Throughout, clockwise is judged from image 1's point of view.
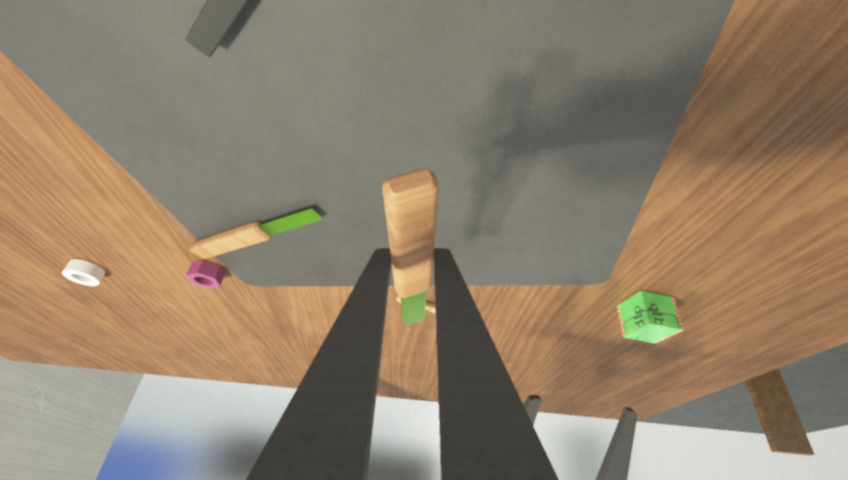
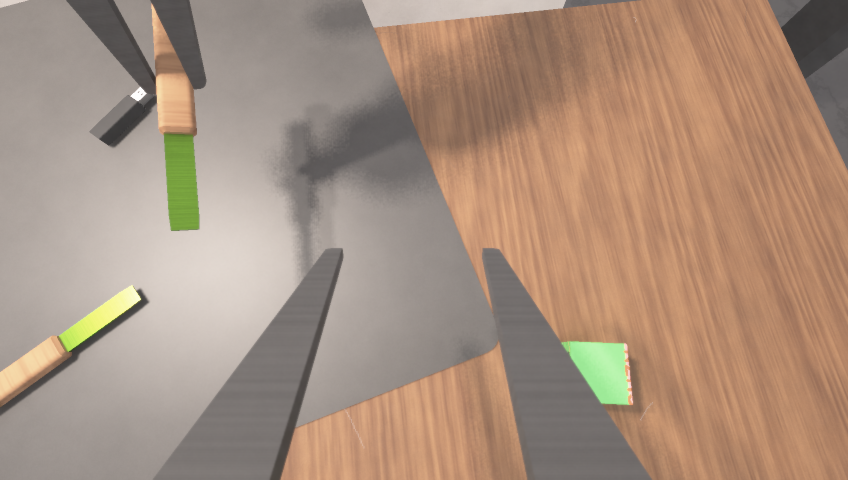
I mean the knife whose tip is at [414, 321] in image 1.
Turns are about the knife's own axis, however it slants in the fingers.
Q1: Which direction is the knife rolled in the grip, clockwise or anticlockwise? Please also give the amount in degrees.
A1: Anticlockwise, 20°

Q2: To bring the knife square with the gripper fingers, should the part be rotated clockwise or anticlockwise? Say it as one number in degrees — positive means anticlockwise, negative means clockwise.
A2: -20
